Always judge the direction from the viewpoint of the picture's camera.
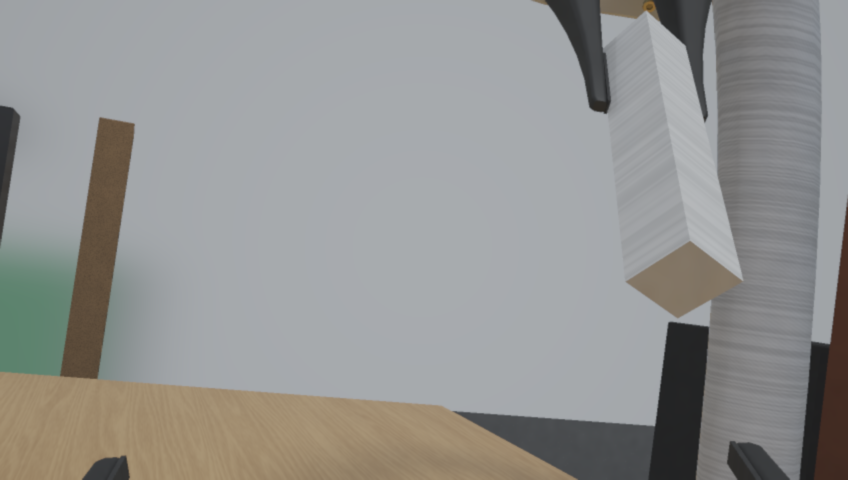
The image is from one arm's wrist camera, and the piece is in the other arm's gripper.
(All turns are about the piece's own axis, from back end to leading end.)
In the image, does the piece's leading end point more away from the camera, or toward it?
Toward

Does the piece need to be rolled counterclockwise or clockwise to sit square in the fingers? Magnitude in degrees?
32° counterclockwise

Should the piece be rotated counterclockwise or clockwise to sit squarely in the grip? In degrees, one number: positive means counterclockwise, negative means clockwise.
32
